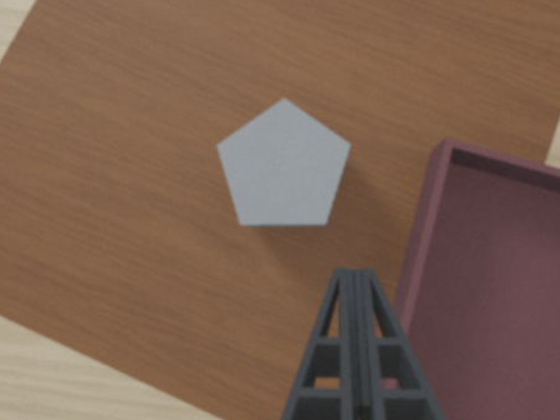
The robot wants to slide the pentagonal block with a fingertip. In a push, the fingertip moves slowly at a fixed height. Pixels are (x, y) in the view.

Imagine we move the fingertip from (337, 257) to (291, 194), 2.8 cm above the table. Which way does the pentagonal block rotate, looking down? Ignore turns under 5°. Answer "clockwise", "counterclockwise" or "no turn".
no turn
